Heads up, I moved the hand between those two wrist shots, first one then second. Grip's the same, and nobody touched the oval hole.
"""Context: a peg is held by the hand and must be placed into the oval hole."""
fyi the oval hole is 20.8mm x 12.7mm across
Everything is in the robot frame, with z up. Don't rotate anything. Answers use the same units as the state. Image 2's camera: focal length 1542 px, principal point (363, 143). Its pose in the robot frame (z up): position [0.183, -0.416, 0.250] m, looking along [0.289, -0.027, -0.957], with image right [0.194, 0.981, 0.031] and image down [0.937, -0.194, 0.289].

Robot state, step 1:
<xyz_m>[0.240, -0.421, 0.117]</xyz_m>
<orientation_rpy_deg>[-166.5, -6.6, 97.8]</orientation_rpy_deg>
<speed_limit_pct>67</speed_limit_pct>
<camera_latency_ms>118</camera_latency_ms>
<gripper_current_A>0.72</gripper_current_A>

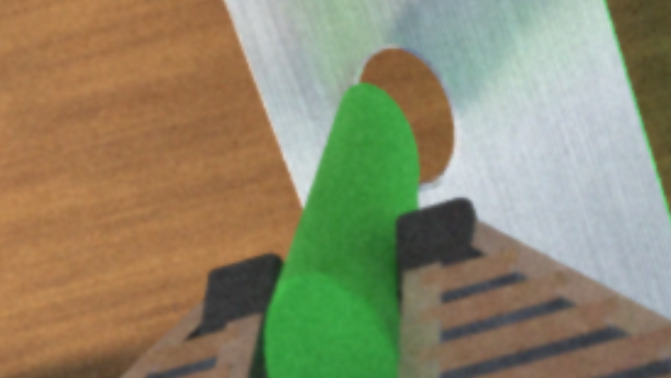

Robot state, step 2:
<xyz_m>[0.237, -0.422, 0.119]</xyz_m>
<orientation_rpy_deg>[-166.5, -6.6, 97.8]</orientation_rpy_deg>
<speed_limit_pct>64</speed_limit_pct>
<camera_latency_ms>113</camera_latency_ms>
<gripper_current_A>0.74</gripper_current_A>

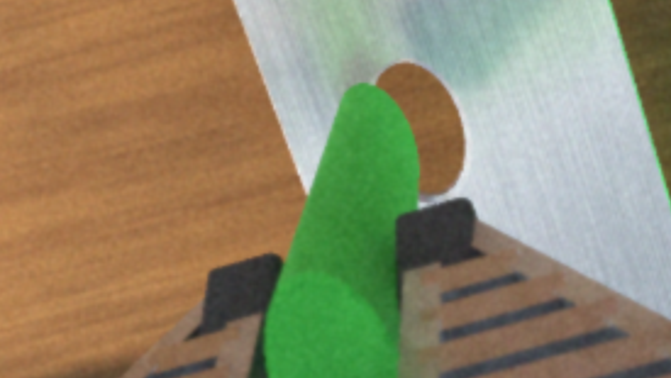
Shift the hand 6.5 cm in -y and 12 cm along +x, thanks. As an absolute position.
[0.357, -0.487, 0.119]
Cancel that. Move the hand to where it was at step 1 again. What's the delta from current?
[0.003, 0.001, -0.002]
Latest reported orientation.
[-166.5, -6.6, 97.8]
